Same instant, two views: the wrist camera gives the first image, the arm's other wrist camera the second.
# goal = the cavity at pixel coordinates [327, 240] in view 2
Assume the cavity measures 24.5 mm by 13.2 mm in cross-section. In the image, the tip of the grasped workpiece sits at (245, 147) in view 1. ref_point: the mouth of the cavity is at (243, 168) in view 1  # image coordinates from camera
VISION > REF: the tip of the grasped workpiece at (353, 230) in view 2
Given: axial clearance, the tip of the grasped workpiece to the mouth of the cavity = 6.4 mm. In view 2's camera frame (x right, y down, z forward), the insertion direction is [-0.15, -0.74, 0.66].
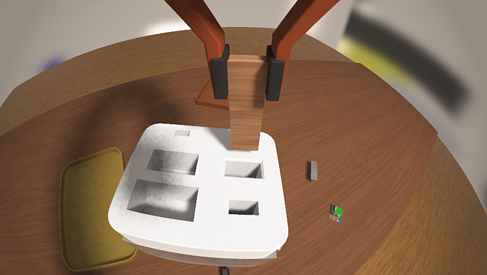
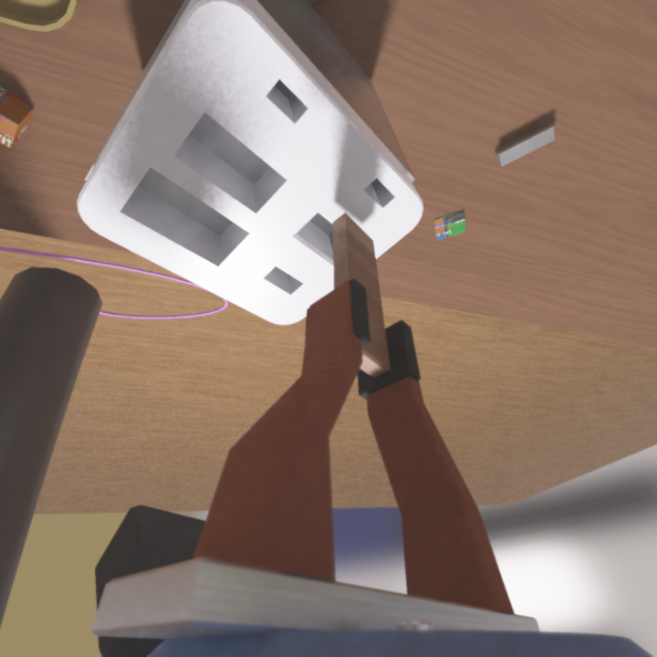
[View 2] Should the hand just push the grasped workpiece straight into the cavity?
No. Swing the grasped workpiece's back end 8° to the right and 2° further from the camera, pivoting on its tip. Move the grasped workpiece 11 mm to the left and 6 mm further from the camera. Then push it straight in.
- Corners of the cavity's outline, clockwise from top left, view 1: (225, 159), (261, 161), (262, 177), (224, 174)
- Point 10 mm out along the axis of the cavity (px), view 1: (245, 158)
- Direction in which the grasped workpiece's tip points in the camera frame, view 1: [-0.01, 0.65, 0.76]
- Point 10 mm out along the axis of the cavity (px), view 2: (331, 255)
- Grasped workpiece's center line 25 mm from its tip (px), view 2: (356, 271)
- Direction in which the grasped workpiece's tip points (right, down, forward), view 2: [0.00, -0.75, 0.67]
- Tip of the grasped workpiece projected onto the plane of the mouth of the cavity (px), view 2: (350, 221)
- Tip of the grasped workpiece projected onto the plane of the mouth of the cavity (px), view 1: (243, 153)
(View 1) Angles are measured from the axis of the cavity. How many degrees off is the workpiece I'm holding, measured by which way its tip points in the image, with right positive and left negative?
5°
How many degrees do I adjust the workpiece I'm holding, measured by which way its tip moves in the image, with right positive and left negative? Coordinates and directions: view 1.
-5°
